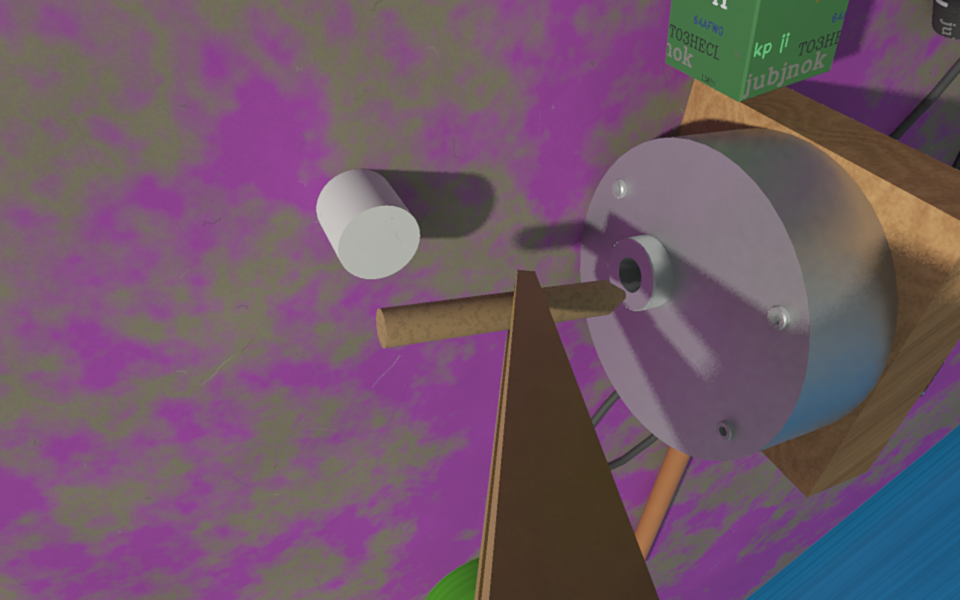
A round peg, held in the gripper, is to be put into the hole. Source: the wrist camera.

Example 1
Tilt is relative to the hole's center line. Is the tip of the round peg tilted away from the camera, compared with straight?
No
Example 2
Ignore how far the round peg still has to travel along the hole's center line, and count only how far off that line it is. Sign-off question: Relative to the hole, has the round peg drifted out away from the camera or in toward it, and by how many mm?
In toward the camera, 10 mm
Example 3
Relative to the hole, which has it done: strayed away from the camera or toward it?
toward
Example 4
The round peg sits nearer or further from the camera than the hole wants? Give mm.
Nearer, 10 mm.
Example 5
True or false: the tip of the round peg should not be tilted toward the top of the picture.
False
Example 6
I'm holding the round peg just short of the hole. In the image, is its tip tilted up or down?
Down
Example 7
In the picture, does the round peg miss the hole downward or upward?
It misses downward in the picture.
